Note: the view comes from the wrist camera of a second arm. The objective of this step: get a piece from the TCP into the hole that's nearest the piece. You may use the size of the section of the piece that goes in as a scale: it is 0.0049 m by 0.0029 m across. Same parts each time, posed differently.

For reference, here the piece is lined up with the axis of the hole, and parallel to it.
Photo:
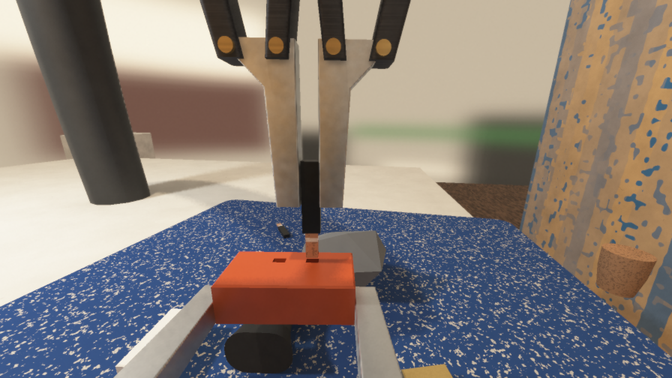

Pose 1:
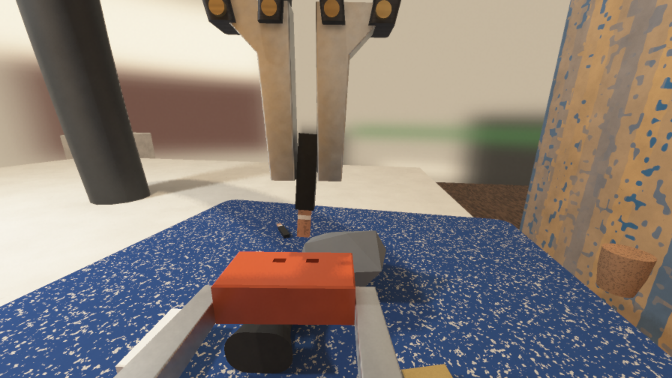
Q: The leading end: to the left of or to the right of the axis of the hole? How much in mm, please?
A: Left, 3 mm
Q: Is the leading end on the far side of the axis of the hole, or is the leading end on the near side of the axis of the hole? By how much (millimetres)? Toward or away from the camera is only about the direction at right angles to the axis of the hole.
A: Near side, 1 mm
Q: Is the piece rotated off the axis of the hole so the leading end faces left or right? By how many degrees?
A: Left, 4°
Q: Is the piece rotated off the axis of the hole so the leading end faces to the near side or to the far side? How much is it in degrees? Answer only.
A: Near side, 3°
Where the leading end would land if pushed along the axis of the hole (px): (304, 262)

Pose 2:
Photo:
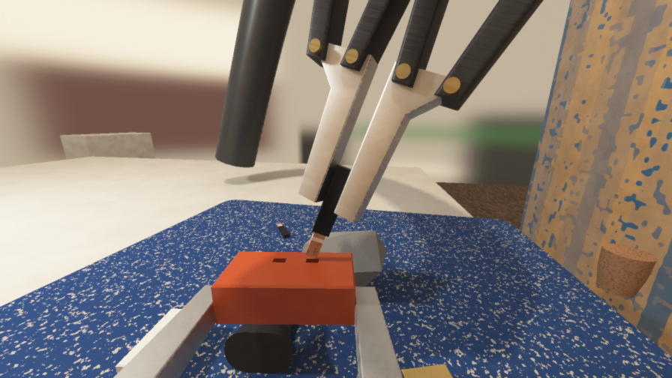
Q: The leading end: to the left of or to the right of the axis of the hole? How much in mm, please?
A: 0 mm
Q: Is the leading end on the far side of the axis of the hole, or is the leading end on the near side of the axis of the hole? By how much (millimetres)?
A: Far side, 1 mm
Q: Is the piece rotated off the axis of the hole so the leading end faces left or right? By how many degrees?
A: Left, 21°
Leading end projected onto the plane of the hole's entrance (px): (311, 258)

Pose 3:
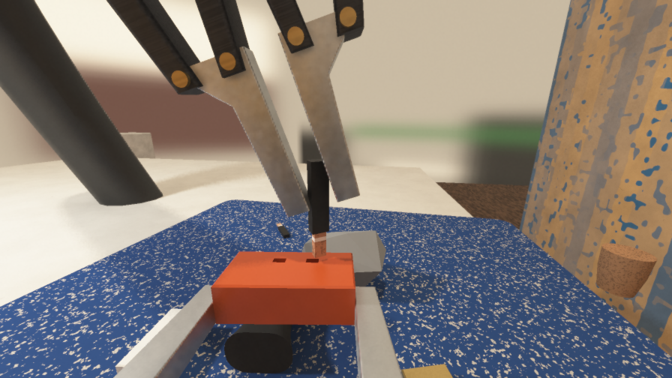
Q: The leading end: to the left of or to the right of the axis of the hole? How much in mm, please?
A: Right, 3 mm
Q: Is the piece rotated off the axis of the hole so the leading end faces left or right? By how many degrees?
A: 0°
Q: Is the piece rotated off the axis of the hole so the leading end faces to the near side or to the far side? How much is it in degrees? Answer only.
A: Far side, 3°
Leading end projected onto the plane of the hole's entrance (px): (319, 260)

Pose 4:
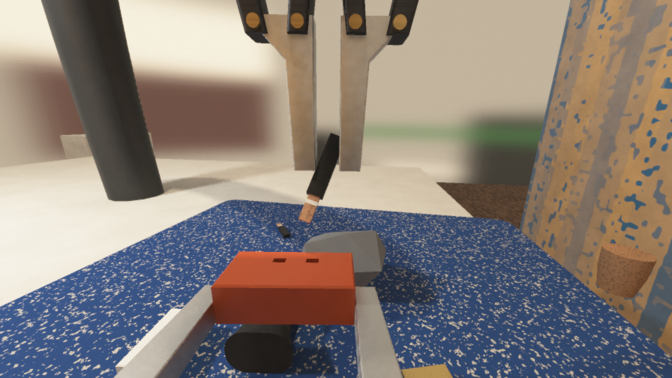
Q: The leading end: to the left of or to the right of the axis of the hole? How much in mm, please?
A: Left, 3 mm
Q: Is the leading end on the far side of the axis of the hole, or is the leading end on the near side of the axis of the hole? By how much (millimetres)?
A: Far side, 3 mm
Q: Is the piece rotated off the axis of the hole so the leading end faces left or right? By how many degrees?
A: Left, 23°
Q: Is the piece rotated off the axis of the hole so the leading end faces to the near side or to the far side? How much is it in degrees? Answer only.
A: Near side, 27°
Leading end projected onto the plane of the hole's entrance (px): (305, 257)

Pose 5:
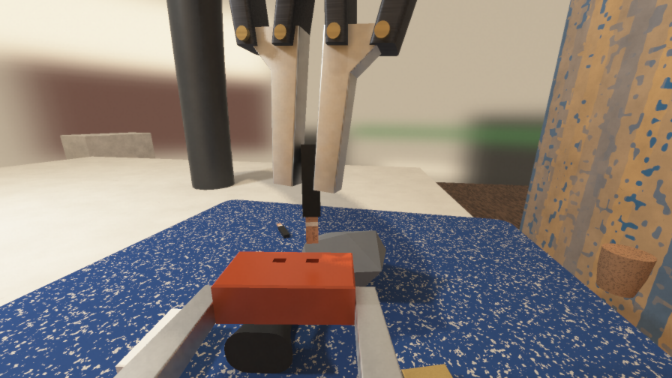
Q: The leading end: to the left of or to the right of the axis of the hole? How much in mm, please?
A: 0 mm
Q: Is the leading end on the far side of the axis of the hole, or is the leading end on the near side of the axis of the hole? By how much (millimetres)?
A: Far side, 1 mm
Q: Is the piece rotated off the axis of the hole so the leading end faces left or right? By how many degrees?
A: 0°
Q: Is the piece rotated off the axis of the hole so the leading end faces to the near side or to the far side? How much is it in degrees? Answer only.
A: Near side, 8°
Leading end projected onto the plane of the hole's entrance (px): (312, 259)

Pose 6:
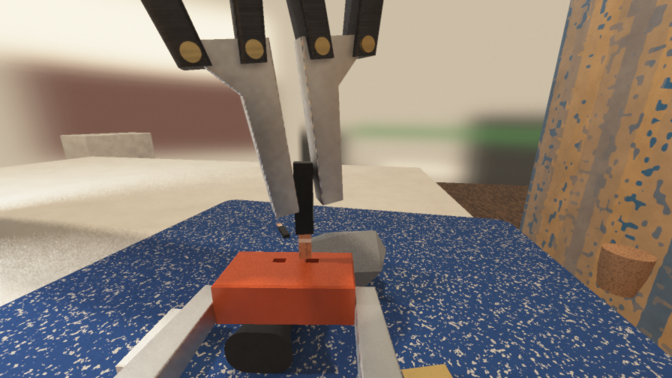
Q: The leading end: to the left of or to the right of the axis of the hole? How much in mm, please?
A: Left, 3 mm
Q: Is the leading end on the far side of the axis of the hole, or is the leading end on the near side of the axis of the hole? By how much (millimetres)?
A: Far side, 1 mm
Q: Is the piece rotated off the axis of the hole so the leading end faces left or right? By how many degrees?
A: 0°
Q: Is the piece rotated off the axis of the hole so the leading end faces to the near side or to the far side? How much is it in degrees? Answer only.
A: 0°
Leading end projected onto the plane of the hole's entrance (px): (305, 260)

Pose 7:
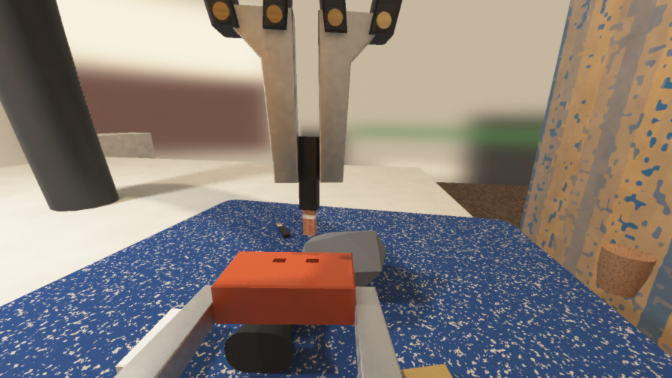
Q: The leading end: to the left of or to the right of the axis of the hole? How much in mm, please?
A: Left, 1 mm
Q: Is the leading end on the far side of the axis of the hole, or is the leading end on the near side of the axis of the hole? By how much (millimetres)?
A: Far side, 3 mm
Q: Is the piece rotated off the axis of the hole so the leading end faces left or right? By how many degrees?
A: Left, 1°
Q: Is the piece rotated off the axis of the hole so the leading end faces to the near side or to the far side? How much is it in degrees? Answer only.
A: 0°
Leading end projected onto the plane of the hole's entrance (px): (310, 257)
